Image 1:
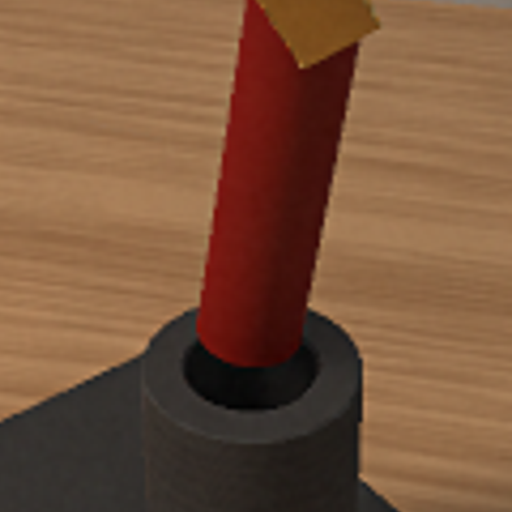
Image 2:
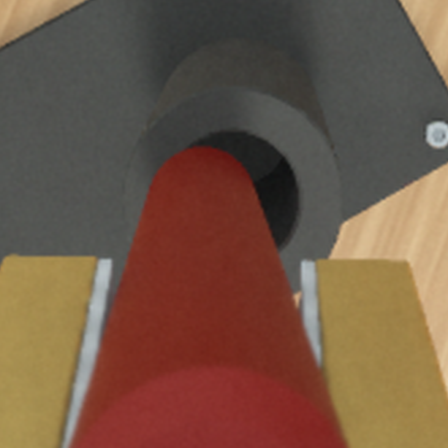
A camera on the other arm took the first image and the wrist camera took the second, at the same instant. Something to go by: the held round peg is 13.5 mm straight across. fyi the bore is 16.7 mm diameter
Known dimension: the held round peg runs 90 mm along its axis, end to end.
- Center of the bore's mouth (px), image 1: [251, 364]
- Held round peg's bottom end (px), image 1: [247, 339]
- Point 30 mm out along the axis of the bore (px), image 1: [250, 170]
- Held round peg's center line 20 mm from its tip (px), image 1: [268, 218]
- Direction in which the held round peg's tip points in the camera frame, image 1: [-0.08, 0.78, 0.62]
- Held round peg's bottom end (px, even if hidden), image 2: [201, 201]
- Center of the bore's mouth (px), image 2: [232, 200]
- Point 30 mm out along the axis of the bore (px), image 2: [225, 290]
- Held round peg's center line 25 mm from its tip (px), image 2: [202, 240]
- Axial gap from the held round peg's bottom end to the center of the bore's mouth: 0.9 mm
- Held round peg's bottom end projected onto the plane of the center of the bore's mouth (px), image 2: [201, 199]
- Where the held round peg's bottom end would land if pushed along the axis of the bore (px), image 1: [247, 345]
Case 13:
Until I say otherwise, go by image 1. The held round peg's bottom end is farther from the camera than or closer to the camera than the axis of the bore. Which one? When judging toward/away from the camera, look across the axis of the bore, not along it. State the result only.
Farther
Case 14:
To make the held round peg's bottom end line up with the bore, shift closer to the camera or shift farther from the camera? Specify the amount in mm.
3.9 mm closer
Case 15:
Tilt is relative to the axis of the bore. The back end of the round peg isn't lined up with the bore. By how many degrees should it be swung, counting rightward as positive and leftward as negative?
-8°
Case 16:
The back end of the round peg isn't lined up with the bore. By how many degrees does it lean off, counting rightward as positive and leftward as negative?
+8°
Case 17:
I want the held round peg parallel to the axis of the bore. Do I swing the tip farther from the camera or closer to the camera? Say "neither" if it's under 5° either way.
neither
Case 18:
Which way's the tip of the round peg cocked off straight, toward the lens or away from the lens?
Away
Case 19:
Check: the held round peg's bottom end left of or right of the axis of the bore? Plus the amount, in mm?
0.5 mm left
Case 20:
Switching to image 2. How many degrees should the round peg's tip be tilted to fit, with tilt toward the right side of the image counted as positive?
2°
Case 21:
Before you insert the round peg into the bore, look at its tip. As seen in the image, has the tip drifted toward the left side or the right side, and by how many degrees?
The left side, 2 degrees
